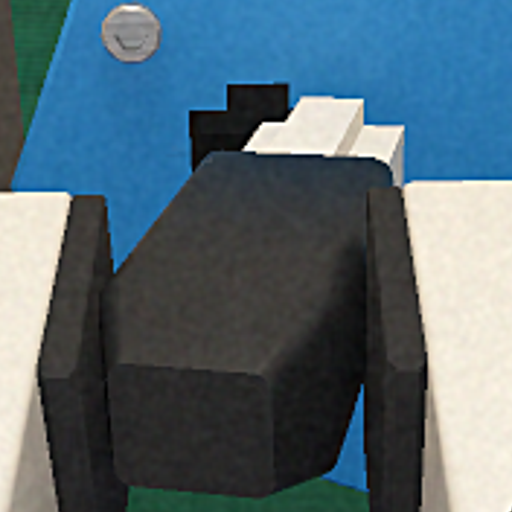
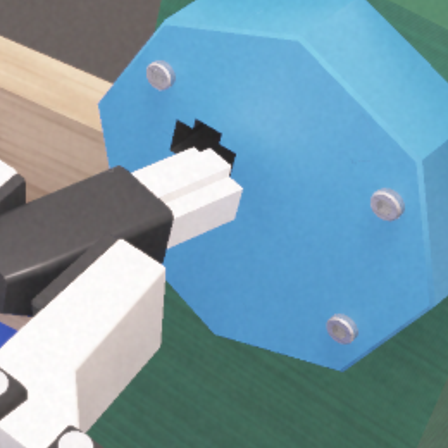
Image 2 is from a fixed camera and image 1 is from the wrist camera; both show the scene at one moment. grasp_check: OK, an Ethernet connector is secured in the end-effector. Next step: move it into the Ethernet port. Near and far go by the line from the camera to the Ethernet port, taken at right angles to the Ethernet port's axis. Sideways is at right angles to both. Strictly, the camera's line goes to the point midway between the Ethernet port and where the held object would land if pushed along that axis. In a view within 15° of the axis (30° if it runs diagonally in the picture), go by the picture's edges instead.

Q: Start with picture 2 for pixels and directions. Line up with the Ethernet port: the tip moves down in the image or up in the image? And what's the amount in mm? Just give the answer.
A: up, 5.3 mm

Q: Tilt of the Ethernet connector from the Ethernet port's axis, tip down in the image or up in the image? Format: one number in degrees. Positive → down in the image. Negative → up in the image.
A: 11

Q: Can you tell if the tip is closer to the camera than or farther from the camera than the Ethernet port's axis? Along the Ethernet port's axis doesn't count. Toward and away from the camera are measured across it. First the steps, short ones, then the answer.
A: Picture 2: tip at (215, 182), Ethernet port at (202, 152)
Picture 1: tip at (333, 161), Ethernet port at (259, 147)
Let g be the gap along the axis, d the offset away from picture 2's camera, and s the offset downward in picture 2
s ≈ 5.3 mm
In picture 2 it looks 1.3 mm out along the axis: 0.73 g + 0.69 d - 0.01 s = 1.3
In picture 1 it looks 1.0 mm out along the axis: 0.31 g + 0.85 d + 0.43 s = 1.0
Solving: g = 5.0 mm, d = -3.3 mm
Answer: closer

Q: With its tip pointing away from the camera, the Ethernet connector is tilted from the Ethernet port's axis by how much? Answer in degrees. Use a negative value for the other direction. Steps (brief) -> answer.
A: If it were straight, the Ethernet connector would be seen about 47° from end-on
It's seen about 54° from end-on
Its back end leans 54 - 47 = 7° farther from the camera, so its tip points closer to the camera
Answer: -7
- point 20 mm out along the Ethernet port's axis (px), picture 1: (257, 234)
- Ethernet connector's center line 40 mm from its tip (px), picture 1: (213, 388)
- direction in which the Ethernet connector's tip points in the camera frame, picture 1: [0.22, -0.41, 0.89]
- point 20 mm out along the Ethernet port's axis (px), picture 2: (125, 206)
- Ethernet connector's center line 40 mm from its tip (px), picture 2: (13, 268)
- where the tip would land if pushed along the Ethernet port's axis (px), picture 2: (233, 169)
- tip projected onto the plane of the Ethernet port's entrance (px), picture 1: (331, 143)

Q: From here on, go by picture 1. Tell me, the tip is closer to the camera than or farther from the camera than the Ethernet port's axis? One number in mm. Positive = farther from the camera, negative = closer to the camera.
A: -0.1
